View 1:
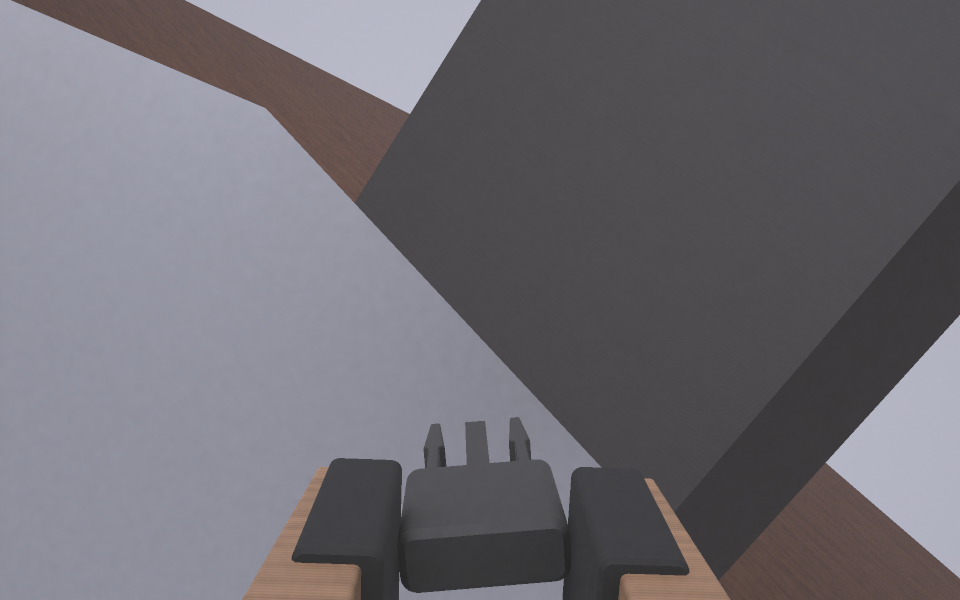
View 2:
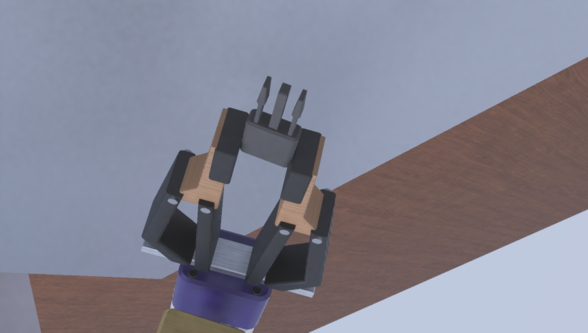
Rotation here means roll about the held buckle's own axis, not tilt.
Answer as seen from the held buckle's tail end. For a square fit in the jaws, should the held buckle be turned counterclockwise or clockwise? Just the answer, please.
Clockwise
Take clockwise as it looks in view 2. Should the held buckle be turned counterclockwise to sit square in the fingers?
Yes
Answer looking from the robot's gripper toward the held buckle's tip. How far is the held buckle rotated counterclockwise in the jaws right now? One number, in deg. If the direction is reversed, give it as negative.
+7
